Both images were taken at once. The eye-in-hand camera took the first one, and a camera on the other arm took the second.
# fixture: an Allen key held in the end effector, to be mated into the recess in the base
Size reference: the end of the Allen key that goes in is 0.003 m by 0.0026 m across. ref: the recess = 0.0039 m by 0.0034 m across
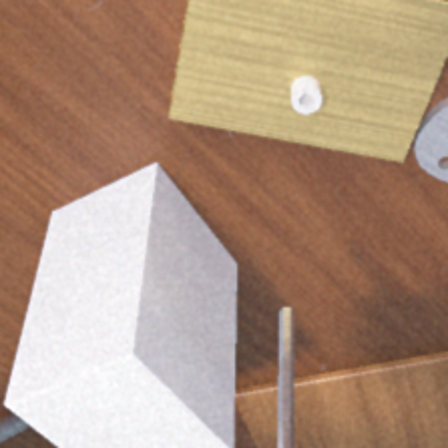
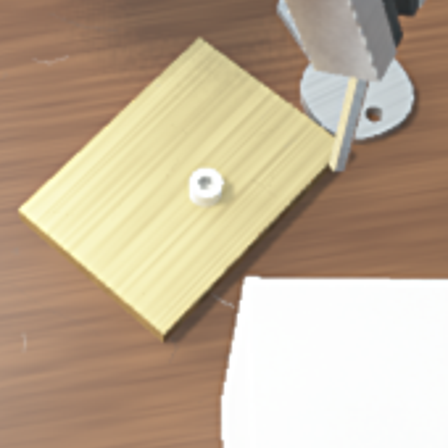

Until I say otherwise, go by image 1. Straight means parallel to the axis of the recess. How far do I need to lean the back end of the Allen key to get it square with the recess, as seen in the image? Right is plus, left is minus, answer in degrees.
2°

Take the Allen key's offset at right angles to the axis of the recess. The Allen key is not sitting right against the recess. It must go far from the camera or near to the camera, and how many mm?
Near to the camera, by 25.5 mm.

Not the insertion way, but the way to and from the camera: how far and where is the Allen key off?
25.5 mm too far from the camera

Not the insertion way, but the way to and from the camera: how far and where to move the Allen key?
25.5 mm closer to the camera

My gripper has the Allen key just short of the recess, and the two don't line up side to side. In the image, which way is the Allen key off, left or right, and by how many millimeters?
Left, 6.8 mm

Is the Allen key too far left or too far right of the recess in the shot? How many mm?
Left, 6.8 mm
